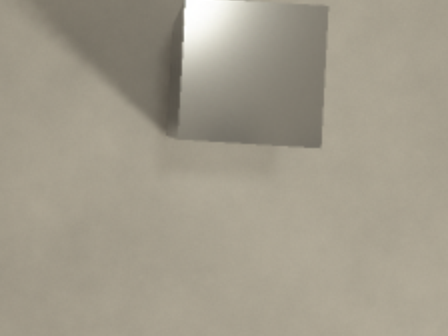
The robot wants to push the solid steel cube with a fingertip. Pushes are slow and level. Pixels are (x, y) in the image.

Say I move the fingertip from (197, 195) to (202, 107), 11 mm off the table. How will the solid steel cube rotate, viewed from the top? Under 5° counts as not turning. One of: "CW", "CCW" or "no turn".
CW
